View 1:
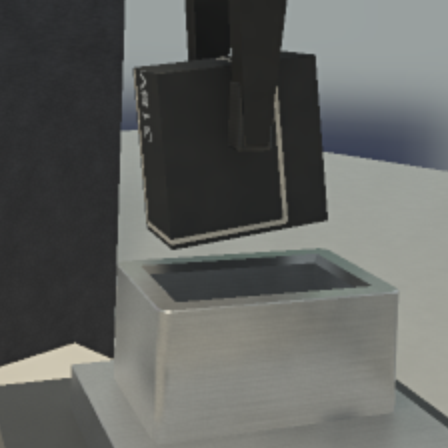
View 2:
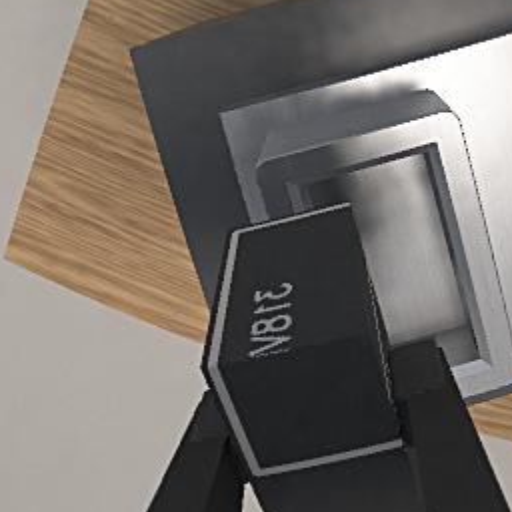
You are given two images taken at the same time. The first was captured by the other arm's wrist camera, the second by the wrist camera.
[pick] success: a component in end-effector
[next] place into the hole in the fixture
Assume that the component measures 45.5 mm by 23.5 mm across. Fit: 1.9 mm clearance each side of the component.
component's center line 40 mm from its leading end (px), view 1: (224, 83)
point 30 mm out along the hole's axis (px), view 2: (408, 344)
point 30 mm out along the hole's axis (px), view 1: (257, 162)
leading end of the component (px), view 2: (320, 315)
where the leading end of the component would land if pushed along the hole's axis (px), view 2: (320, 296)
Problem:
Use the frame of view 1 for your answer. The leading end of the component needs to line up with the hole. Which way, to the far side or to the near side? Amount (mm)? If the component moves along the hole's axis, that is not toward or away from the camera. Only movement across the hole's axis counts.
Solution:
near side, 15 mm
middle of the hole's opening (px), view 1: (253, 275)
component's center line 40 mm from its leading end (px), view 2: (325, 444)
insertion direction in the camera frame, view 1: [-0.03, 1.00, 0.02]
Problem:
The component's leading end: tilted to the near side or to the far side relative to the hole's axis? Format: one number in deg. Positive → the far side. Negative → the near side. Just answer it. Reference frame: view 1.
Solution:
2.6
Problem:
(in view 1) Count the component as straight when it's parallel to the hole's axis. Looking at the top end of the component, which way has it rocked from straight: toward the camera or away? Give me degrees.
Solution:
Toward the camera, 2.6°
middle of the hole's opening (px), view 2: (394, 281)
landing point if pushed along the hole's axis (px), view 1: (235, 259)
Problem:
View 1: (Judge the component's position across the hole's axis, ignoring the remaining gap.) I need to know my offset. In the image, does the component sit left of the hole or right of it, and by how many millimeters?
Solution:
Left of it, 5 mm
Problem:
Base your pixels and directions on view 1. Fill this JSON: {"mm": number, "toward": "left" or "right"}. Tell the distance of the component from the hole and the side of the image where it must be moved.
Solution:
{"mm": 5, "toward": "right"}
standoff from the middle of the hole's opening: 10 mm
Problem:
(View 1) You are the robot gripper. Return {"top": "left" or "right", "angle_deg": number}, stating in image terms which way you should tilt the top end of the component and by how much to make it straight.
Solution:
{"top": "right", "angle_deg": 6.6}
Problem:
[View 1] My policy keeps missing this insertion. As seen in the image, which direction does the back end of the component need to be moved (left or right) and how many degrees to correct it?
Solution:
Right, 6.6 degrees
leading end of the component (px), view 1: (236, 225)
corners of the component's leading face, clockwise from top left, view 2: (227, 229), (348, 199), (404, 388), (294, 414)
